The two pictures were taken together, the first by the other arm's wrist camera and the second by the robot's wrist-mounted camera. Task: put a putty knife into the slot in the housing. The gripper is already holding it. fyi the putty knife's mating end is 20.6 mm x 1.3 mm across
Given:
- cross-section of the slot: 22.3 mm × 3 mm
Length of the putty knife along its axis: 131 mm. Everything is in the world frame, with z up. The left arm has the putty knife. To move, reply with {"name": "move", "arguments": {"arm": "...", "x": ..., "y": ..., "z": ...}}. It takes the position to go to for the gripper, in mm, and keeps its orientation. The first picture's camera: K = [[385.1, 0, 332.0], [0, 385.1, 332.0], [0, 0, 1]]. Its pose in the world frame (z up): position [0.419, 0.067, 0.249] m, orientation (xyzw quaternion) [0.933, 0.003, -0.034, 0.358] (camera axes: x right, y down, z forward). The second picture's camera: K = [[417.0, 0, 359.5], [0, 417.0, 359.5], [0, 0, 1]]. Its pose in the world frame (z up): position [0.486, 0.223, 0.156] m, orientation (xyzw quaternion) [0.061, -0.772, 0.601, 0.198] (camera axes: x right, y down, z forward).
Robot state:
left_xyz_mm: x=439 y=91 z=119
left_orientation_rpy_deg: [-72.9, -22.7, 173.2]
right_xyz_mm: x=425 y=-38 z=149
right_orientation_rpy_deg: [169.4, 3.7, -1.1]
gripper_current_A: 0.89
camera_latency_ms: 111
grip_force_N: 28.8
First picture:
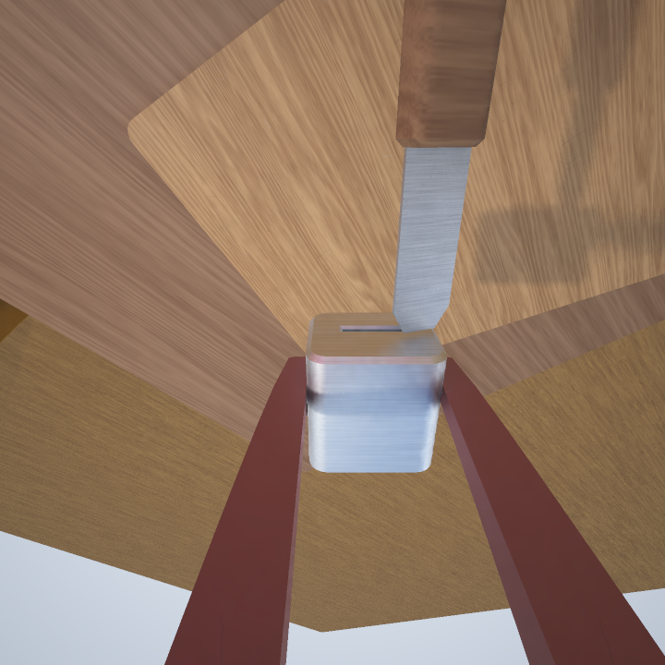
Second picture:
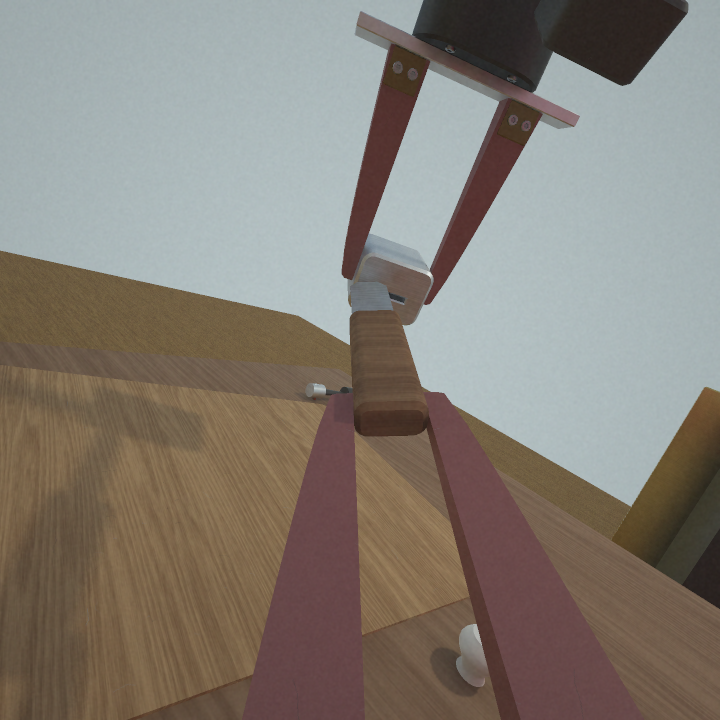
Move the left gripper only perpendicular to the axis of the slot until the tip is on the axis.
{"name": "move", "arguments": {"arm": "left", "x": 424, "y": 90, "z": 116}}
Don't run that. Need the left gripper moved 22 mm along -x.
{"name": "move", "arguments": {"arm": "left", "x": 417, "y": 91, "z": 119}}
